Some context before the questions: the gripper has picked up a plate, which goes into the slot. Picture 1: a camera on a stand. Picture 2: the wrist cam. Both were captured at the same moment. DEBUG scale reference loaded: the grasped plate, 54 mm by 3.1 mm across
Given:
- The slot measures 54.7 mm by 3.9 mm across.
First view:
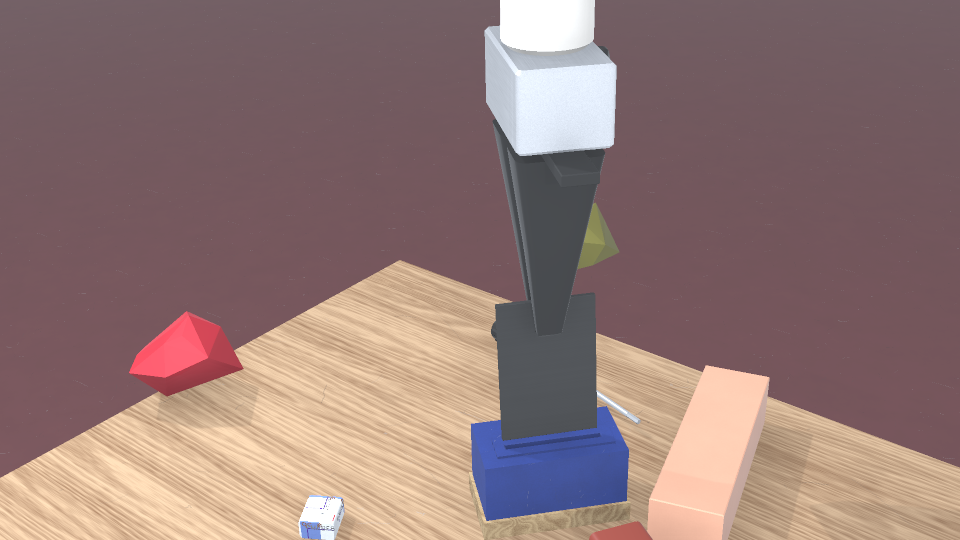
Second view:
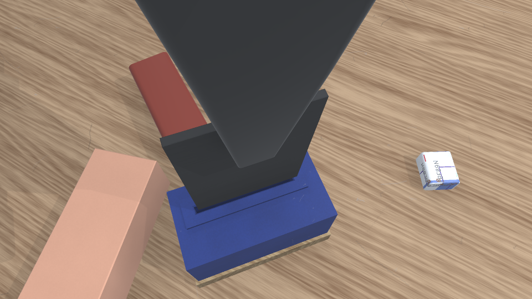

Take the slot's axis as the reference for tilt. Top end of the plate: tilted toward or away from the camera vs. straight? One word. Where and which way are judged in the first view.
away

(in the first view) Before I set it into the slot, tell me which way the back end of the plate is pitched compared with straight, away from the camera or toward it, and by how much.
Away from the camera by 5.7°

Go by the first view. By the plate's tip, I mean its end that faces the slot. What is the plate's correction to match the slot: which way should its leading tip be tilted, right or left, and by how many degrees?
Left, 1.9 degrees

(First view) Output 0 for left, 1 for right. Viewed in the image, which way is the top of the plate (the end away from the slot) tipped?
0

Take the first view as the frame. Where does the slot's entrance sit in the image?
(553, 440)

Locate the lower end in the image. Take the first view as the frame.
(549, 433)

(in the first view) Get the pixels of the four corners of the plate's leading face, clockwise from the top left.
(501, 438), (595, 425), (597, 427), (502, 441)

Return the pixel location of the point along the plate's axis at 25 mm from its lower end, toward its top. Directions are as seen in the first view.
(548, 393)

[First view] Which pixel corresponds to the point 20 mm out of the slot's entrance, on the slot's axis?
(553, 410)

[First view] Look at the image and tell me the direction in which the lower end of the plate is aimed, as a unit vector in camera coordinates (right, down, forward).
[0.05, 0.93, 0.37]

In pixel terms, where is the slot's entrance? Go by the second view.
(244, 193)

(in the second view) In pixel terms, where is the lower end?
(248, 190)

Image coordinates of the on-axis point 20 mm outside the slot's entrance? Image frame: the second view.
(242, 178)

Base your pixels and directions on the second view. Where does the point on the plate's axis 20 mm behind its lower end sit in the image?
(247, 178)

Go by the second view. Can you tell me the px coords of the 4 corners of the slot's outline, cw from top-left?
(193, 206), (290, 173), (293, 179), (195, 213)

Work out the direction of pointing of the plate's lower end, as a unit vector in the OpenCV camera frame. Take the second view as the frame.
[-0.04, 0.39, 0.92]

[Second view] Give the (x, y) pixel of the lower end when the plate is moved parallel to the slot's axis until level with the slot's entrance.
(248, 193)

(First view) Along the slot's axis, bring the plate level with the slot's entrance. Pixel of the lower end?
(549, 439)

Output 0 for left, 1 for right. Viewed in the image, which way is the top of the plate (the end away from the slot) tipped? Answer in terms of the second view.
1

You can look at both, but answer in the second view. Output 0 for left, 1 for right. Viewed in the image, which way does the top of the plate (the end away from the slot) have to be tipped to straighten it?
0
